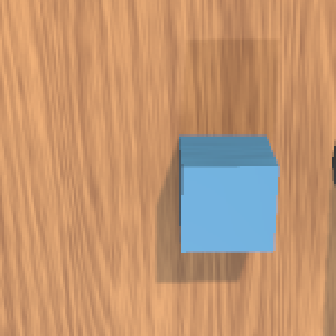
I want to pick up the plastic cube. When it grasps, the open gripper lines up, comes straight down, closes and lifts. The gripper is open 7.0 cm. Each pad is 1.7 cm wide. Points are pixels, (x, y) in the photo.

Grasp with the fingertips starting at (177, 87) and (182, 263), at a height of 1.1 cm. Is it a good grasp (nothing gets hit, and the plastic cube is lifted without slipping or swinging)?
Yes
